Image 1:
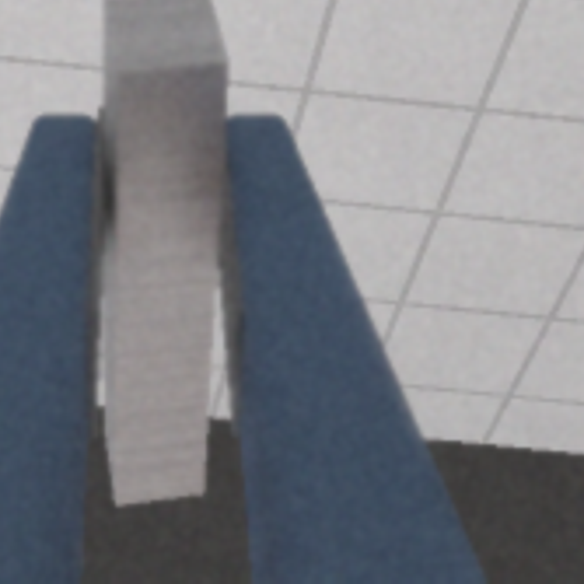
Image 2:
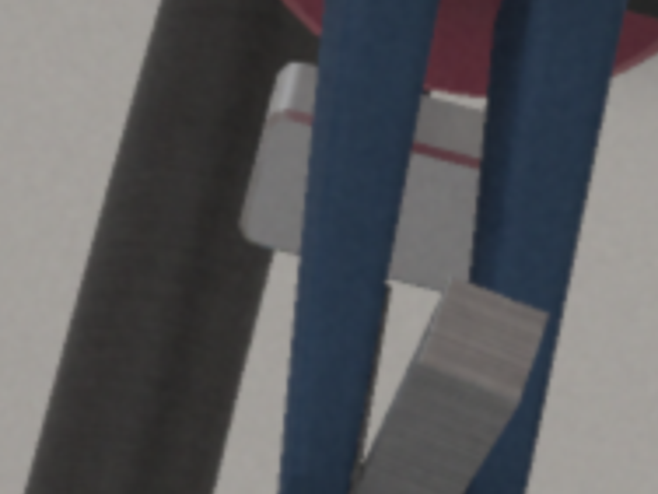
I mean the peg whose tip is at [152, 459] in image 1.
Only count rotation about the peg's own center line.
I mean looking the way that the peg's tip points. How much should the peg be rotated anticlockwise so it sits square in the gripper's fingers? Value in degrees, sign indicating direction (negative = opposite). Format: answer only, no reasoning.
-8
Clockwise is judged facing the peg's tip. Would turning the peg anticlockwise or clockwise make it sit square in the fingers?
anticlockwise
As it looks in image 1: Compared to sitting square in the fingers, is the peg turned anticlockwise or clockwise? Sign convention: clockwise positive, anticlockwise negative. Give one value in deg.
-8
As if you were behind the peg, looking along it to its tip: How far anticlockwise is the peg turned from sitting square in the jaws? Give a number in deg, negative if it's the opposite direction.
8
